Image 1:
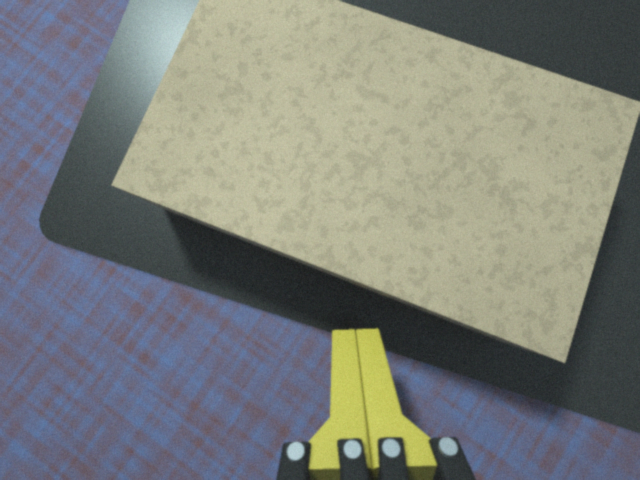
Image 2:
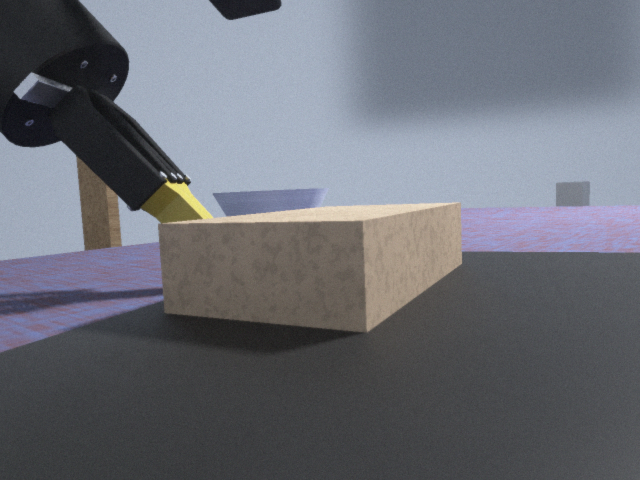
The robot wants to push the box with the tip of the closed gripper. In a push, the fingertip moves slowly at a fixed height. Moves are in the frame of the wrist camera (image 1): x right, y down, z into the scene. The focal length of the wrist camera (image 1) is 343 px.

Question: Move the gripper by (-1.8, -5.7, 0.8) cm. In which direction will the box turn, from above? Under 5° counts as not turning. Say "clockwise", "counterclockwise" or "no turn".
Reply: clockwise
